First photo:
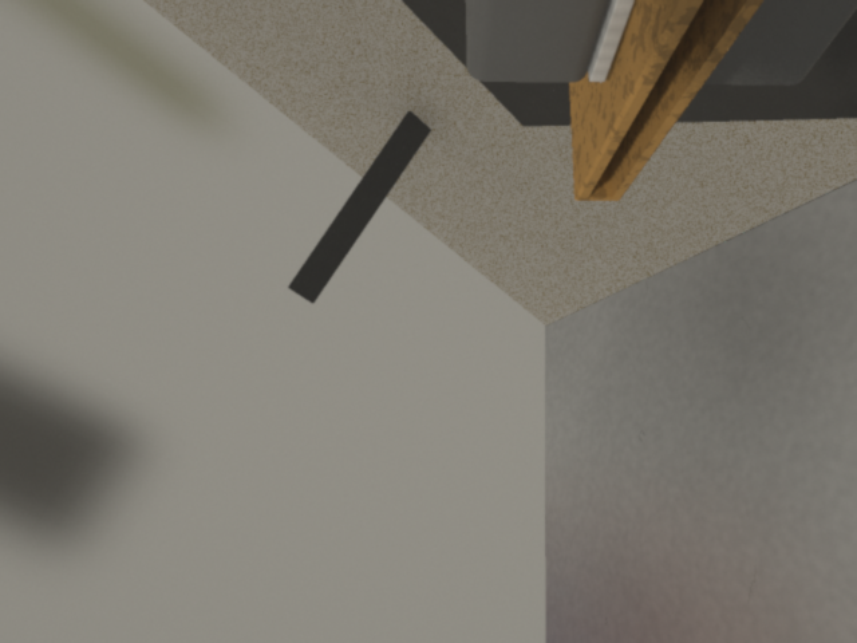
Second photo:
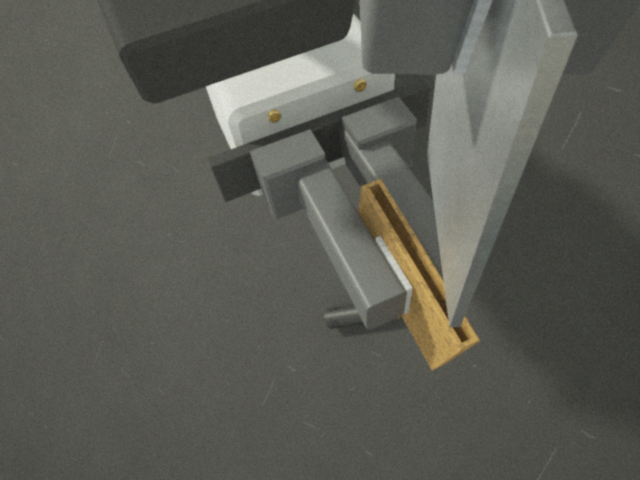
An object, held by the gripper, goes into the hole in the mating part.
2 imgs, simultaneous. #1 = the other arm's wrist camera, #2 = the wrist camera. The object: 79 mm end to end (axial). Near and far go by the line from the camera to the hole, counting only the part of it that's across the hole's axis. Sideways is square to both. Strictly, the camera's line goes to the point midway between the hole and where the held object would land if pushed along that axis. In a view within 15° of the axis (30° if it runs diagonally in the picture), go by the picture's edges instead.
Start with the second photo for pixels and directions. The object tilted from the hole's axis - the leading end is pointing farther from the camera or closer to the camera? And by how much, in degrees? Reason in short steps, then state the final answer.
If it were straight, the object would be seen about 28° from end-on
It's seen about 31° from end-on
Its rear end leans 31 - 28 = 3° farther from the camera, so its leading end points closer to the camera
So: 3° closer
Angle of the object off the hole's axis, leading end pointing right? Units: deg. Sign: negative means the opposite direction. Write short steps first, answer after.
Leading end at (442, 231)
50 mm back along its center line: (472, 80)
If it were straight, that would be at (512, 104)
The difference has a component of 47.5 px left
At about 6.12 px/mm, that's 47.5 / 6.12 = 7.8 mm
Its rear end leans asin(7.8 / 50) = 9° that way, so its leading end points right
So: 9
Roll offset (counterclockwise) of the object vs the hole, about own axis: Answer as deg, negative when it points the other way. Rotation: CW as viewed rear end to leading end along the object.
-26
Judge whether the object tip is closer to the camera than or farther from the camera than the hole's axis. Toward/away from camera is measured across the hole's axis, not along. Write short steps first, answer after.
The second photo: leading end at (442, 231), hole at (417, 257)
The first photo: leading end at (713, 252), hole at (663, 97)
Let g be the gap along the axis, d the offset away from the second photo's camera, and s the offset to the right in the second photo
s ≈ 2.5 mm
In the second photo it looks 9.0 mm out along the axis: 0.41 g + 0.91 d - 0.02 s = 9.0
In the first photo it looks 14.8 mm out along the axis: 0.88 g - 0.11 d + 0.46 s = 14.8
Solving: g = 15.9 mm, d = 2.8 mm
So: farther
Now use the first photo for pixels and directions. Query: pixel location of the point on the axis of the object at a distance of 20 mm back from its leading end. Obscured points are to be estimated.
(734, 467)
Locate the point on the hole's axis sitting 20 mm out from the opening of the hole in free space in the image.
(677, 295)
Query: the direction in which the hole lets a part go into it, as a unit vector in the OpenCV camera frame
[0.00, -0.98, 0.18]
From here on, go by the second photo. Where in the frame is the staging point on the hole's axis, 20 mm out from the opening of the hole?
(431, 228)
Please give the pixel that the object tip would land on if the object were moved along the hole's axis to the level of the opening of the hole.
(429, 253)
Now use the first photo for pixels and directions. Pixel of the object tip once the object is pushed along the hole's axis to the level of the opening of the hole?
(700, 99)
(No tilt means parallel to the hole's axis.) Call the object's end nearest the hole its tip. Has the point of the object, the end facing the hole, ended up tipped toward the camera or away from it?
Away from it
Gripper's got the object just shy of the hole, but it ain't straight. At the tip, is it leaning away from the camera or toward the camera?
Away
